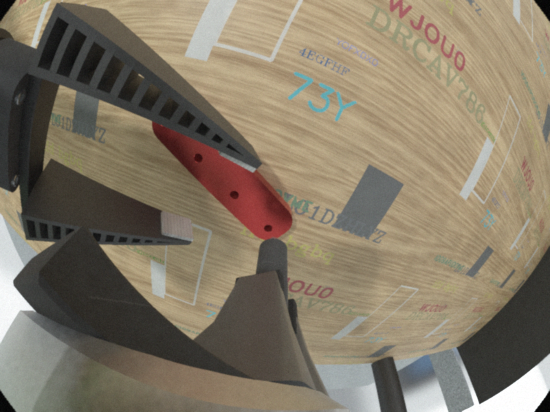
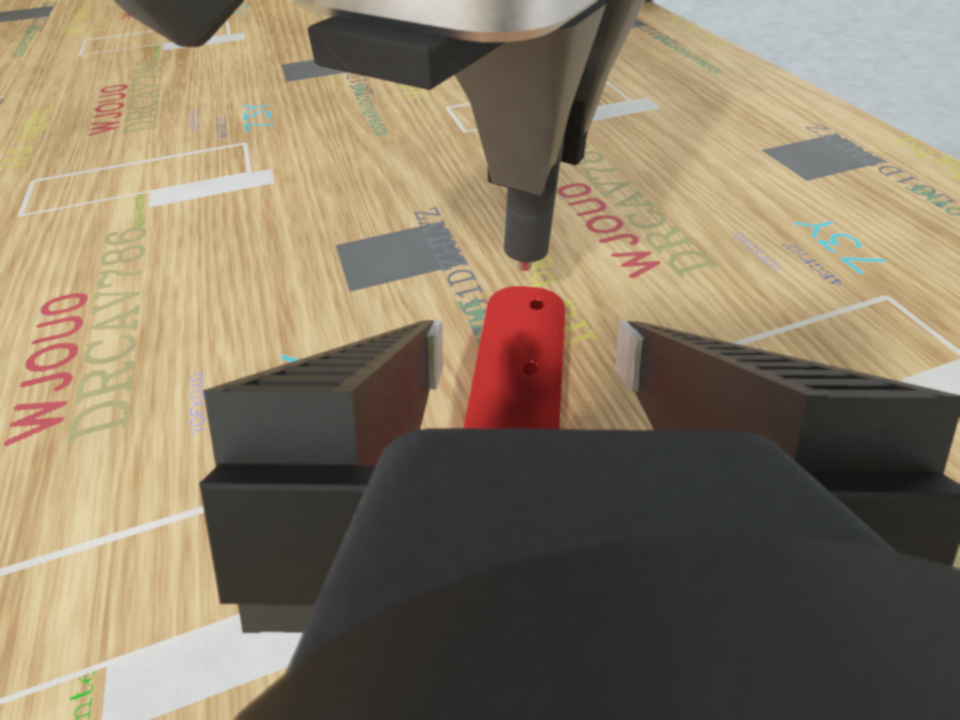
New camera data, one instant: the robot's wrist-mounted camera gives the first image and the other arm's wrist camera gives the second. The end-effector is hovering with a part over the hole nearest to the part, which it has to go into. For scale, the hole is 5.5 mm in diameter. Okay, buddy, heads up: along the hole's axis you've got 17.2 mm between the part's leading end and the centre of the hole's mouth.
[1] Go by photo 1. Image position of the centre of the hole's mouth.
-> (268, 228)
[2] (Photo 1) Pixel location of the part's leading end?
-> (273, 240)
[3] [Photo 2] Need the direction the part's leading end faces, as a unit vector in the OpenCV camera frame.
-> [-0.02, 0.67, 0.74]
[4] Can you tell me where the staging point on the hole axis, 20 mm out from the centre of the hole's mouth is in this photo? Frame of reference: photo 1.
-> (266, 248)
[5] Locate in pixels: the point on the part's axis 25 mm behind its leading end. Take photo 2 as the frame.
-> (530, 202)
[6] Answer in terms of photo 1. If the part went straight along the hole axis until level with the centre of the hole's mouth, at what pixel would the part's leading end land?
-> (274, 223)
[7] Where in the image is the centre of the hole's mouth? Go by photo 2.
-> (536, 304)
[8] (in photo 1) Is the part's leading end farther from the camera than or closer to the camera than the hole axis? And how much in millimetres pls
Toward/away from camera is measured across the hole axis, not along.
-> Closer, 3.7 mm
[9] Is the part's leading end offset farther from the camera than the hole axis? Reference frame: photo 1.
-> No
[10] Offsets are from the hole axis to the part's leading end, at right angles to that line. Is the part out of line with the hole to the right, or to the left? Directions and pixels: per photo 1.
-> right
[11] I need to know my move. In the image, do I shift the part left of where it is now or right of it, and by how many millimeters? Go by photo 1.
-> Left of it, 3.8 mm
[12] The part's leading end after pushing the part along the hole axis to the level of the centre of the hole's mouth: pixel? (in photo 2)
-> (522, 303)
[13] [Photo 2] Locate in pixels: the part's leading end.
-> (524, 266)
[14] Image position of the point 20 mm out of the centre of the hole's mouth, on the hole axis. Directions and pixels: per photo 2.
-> (540, 261)
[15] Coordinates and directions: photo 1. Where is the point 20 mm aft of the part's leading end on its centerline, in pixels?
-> (272, 266)
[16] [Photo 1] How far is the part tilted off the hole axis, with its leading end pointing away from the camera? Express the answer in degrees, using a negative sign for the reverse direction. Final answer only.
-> -2
